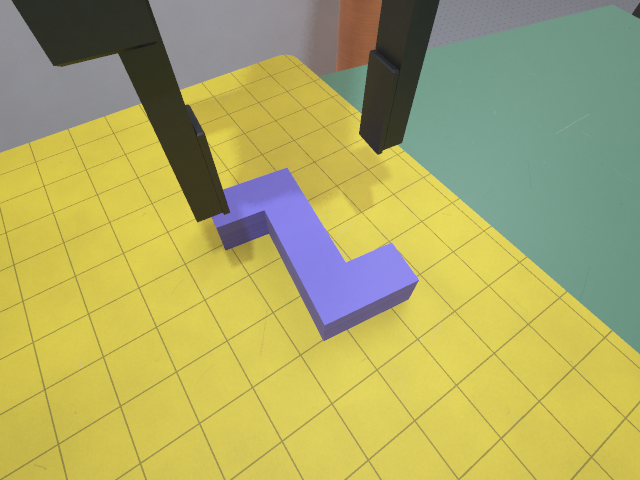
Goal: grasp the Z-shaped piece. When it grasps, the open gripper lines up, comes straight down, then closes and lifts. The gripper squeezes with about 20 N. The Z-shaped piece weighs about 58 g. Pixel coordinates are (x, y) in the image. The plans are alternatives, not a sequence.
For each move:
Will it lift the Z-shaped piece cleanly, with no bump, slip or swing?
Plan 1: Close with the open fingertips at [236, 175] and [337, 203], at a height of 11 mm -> No
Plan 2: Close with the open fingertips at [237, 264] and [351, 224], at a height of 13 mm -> Yes
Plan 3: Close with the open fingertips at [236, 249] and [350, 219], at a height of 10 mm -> Yes
